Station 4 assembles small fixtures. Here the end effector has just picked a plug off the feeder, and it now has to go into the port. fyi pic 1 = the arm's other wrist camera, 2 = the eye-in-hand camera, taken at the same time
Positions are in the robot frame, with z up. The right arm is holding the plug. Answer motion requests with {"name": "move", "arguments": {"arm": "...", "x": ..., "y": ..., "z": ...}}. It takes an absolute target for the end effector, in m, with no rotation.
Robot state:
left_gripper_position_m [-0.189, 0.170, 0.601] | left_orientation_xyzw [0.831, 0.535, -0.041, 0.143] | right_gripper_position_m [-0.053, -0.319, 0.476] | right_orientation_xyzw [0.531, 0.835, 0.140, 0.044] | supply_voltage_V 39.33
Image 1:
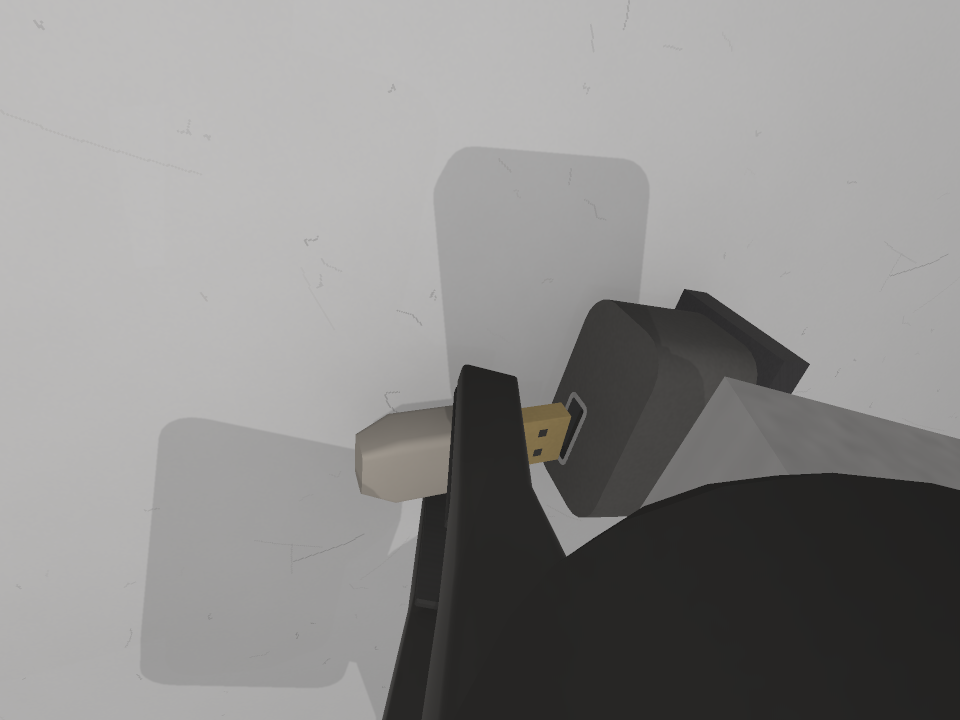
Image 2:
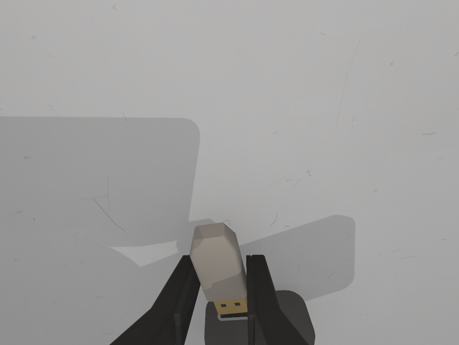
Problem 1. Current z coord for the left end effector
0.601
